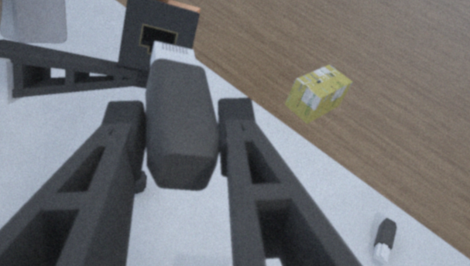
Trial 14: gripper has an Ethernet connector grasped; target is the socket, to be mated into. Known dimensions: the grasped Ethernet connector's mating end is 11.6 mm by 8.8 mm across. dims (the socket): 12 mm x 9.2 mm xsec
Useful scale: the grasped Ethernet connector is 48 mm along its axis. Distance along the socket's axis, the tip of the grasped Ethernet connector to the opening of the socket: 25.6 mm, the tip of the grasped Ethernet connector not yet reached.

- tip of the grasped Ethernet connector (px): [171, 54]
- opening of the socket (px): [158, 39]
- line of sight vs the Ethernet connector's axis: 30°
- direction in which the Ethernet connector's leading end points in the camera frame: [-0.20, -0.68, 0.70]
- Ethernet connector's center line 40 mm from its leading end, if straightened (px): [175, 86]
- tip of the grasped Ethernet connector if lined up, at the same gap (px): [157, 48]
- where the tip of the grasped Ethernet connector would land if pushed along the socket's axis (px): [170, 44]
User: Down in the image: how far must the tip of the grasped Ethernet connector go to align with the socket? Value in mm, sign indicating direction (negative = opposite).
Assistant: -2
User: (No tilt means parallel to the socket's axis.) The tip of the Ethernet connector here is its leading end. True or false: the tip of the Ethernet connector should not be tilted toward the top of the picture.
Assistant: True
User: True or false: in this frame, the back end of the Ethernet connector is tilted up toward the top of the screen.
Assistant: False
